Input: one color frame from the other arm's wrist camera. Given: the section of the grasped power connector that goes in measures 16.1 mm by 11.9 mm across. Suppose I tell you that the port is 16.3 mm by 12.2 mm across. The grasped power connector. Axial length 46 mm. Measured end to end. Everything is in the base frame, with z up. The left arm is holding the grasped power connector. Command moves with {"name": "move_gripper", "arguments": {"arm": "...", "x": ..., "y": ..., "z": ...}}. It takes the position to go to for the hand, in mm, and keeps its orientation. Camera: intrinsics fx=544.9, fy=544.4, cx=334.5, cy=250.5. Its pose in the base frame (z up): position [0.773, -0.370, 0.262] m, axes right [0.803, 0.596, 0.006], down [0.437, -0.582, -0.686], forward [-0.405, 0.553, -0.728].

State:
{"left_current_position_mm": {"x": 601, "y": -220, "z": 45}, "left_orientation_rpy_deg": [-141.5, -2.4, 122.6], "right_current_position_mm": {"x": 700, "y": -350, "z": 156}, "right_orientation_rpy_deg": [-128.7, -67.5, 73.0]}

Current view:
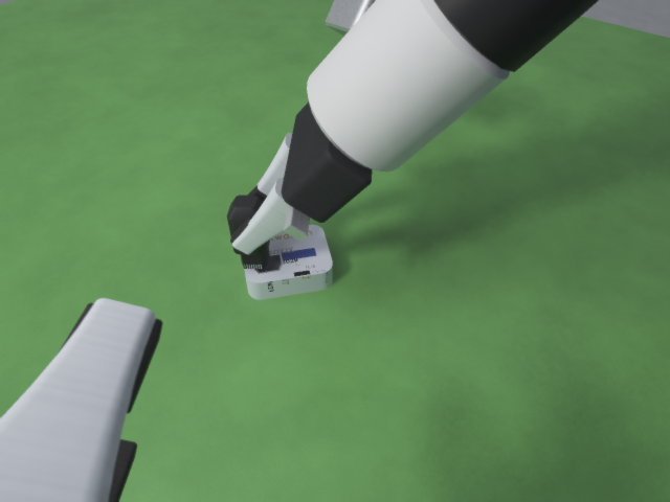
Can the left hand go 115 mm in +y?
{"name": "move_gripper", "arguments": {"arm": "left", "x": 601, "y": -105, "z": 45}}
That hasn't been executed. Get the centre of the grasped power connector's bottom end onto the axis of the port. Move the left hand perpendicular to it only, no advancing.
{"name": "move_gripper", "arguments": {"arm": "left", "x": 606, "y": -215, "z": 45}}
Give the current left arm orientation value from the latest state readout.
[-141.5, -2.4, 122.6]
